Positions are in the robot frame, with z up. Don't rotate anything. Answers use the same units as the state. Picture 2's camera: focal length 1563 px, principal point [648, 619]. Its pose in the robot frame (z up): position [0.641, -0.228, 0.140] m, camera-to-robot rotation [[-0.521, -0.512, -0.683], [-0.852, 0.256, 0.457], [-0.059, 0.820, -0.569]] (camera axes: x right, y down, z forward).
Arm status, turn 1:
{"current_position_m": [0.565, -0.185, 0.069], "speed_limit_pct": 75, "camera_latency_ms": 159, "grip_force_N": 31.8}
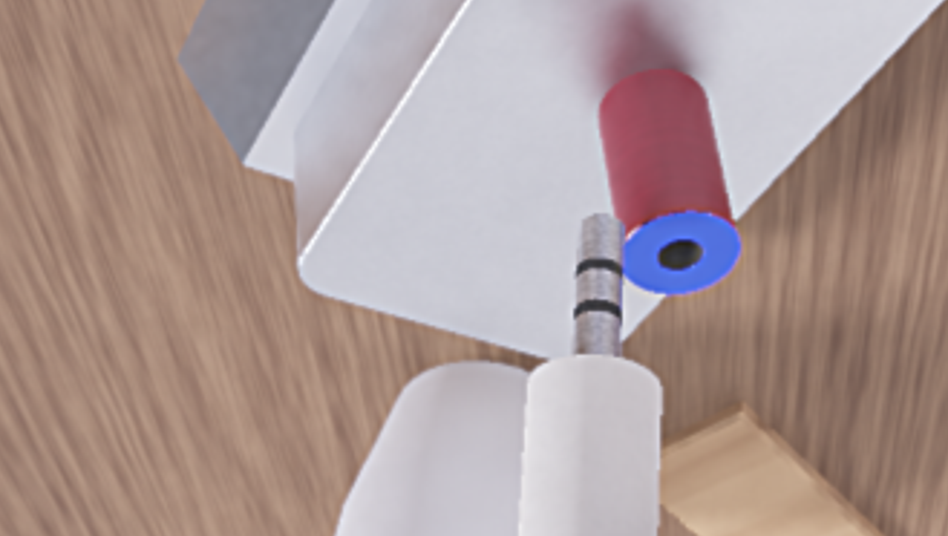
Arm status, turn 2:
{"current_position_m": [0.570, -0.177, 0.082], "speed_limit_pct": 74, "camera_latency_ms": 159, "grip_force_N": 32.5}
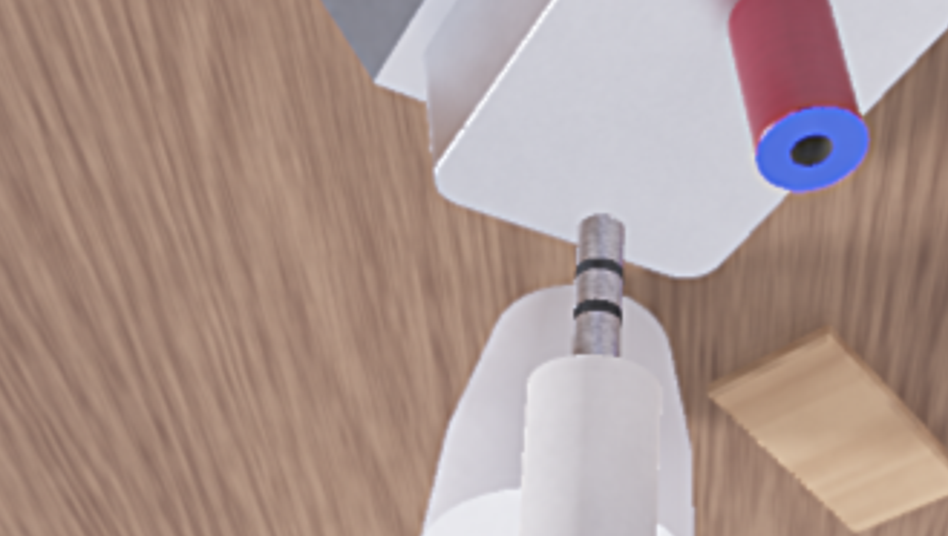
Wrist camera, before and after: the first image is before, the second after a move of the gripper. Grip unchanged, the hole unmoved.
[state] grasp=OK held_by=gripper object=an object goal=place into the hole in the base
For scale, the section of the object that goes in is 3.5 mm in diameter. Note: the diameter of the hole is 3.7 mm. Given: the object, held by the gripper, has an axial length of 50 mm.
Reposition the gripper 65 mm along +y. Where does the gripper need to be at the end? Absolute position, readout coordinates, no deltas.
[0.570, -0.112, 0.082]
